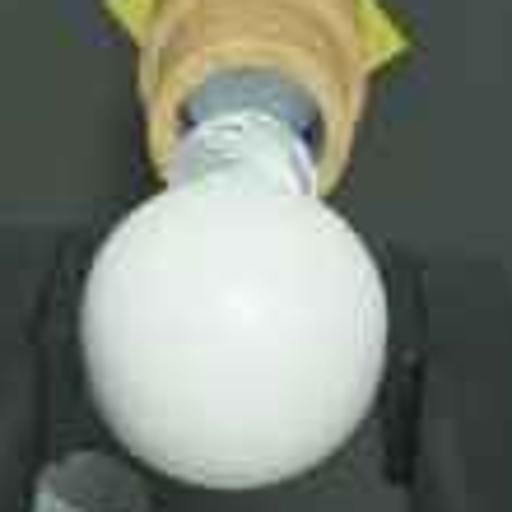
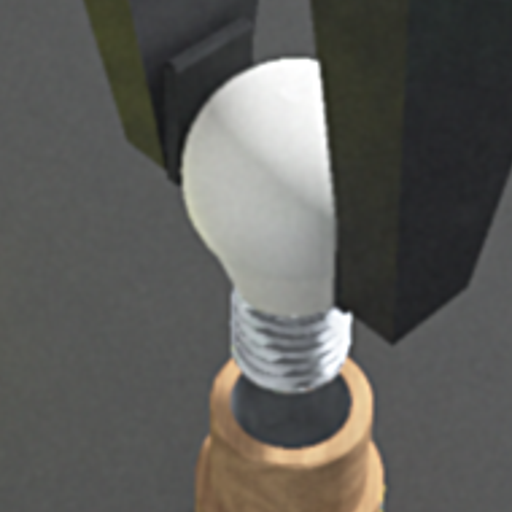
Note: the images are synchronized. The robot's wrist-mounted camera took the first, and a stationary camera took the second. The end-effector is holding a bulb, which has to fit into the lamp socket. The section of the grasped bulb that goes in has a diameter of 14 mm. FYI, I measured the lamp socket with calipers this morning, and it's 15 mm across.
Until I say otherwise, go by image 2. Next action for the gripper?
It's lined up and straight, so slide it straight in.
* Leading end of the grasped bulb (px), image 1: [242, 177]
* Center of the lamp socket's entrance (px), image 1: [249, 136]
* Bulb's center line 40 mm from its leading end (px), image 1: [228, 400]
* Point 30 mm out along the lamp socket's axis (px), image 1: [240, 280]
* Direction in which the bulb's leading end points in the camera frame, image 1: [0.01, -0.44, 0.90]
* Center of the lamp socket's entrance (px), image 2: [291, 399]
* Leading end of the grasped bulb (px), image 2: [289, 350]
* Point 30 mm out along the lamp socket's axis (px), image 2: [296, 229]
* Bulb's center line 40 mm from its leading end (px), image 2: [298, 102]
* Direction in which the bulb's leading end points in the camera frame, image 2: [-0.02, 0.76, 0.65]
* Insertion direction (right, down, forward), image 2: [-0.01, 0.76, 0.65]
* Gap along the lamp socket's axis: 9.1 mm
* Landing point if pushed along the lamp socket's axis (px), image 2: [288, 398]
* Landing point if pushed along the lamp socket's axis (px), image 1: [245, 138]
